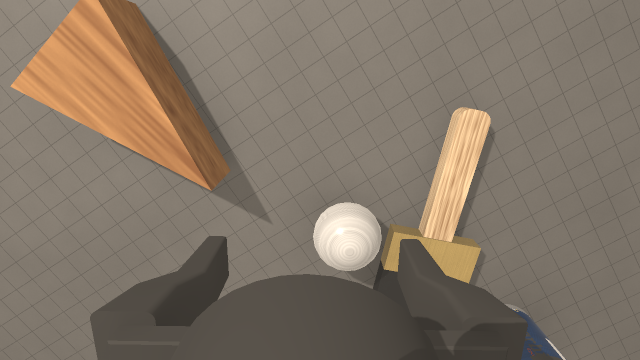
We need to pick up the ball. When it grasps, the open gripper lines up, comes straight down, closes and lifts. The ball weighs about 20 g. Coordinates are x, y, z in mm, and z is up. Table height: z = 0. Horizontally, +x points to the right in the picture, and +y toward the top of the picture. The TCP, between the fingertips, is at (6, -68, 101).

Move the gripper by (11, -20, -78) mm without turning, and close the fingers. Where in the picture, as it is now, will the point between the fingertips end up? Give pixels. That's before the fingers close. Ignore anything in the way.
(335, 224)

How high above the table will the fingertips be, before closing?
23 mm

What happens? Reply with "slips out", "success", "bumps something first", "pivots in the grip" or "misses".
success

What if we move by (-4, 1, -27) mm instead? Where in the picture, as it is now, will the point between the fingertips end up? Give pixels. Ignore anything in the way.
(304, 225)

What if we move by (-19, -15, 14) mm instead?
(255, 320)

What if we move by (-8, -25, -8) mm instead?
(294, 305)

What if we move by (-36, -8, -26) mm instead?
(230, 244)

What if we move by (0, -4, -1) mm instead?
(313, 268)

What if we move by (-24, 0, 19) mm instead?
(233, 288)
